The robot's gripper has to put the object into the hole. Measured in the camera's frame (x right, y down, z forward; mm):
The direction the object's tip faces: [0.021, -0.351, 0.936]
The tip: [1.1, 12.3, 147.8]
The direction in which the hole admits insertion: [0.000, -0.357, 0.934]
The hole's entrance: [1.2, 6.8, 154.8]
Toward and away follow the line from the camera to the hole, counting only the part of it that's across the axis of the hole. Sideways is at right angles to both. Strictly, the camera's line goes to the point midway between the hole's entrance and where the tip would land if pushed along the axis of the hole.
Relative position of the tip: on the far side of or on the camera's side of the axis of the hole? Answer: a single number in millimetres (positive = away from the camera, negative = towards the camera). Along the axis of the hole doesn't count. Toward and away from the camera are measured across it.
+2.6

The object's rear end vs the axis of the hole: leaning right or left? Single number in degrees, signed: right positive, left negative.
-1

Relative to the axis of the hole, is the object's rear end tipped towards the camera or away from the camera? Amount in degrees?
0°
